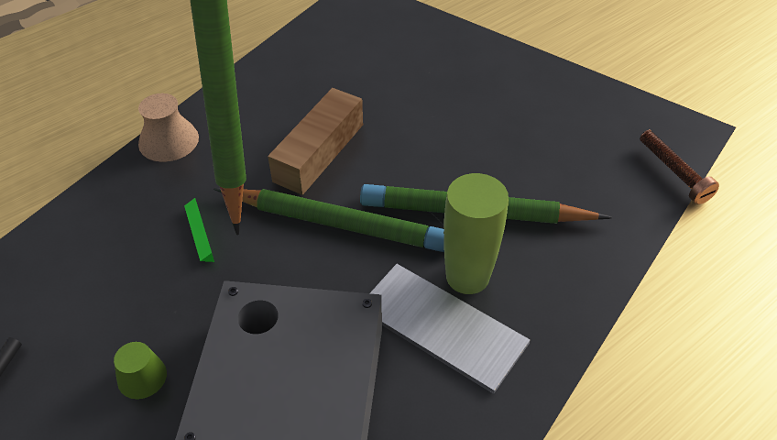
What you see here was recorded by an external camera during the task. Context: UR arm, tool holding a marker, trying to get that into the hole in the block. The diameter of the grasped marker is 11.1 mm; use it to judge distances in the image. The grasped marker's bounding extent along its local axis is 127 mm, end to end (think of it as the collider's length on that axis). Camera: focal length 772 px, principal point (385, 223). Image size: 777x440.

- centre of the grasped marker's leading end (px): (237, 234)
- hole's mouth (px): (257, 316)
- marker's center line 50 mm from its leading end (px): (224, 125)
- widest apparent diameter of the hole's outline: 41 px
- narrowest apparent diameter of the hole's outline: 33 px
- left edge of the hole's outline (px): (237, 321)
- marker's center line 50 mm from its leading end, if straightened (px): (215, 139)
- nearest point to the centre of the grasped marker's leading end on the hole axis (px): (242, 253)
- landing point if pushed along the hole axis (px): (253, 298)

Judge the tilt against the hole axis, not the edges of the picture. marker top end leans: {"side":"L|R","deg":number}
{"side":"R","deg":5}

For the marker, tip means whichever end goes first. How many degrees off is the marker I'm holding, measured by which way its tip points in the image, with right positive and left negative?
-5°

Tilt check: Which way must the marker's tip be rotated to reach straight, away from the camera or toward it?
The tip must be rotated 8° away from the camera.

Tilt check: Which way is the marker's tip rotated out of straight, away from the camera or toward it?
The tip is rotated 8° toward the camera.

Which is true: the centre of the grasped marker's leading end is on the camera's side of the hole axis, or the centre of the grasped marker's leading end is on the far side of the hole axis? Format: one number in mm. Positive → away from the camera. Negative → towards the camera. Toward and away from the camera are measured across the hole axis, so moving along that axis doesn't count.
10.1

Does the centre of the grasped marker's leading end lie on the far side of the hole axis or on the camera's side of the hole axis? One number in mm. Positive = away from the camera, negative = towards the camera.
10.1
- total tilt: 9 degrees
